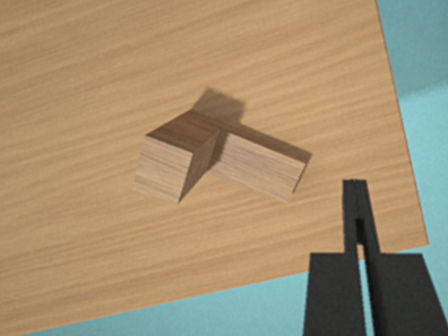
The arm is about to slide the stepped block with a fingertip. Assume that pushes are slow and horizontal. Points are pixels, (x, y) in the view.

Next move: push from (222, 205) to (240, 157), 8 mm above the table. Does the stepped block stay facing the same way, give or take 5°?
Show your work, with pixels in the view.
In the view, it goes mostly up.
The center of mass is at (212, 157). Projected to the push's height, it's at (219, 150).
The push's line passes right of the center of mass.
Pushing up, right of the center of mass, turns it counterclockwise.
Answer: No.
